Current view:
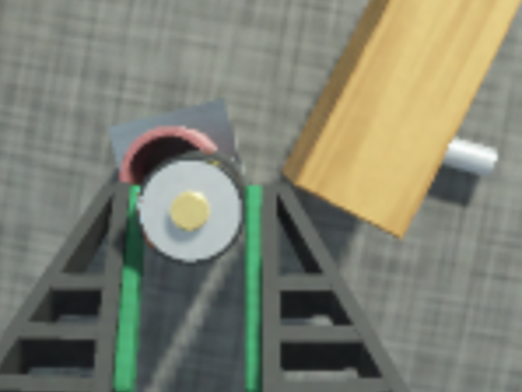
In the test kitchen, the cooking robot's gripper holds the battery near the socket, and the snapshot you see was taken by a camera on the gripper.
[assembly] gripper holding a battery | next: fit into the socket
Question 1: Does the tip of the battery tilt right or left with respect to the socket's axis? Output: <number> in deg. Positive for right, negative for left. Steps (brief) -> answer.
Tip at (207, 188)
50 mm back along its center line: (190, 210)
If it were straight, that would be at (190, 210)
The difference has a component of 0.0 px right
At about 7.78 px/mm, that's 0.0 / 7.78 = 0.0 mm
Its back end leans asin(0.0 / 50) = 0° that way
=> 0

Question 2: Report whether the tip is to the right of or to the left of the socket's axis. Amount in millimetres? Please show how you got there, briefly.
Tip at (207, 188), socket at (168, 177)
Gap along the axis ≈ 1.8 mm
Pushed straight in, it lands at (207, 187)
Its miss has a component of 38.8 px right
Scale that way ≈ 5.46 px/mm
Offset = 38.8 / 5.46 = 7.1 mm
=> right, 7.1 mm

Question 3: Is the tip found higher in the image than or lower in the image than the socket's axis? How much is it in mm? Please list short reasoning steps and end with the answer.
Tip at (207, 188), socket at (168, 177)
Gap along the axis ≈ 1.8 mm
Pushed straight in, it lands at (207, 187)
Its miss has a component of 10.8 px toward the bottom of the picture
Scale that way ≈ 5.46 px/mm
Offset = 10.8 / 5.46 = 2.0 mm
=> lower, 2.0 mm
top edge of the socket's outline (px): (168, 135)
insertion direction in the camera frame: [0.00, 0.01, 1.00]
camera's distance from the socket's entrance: 17.4 cm
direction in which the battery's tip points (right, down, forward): [0.00, 0.01, 1.00]
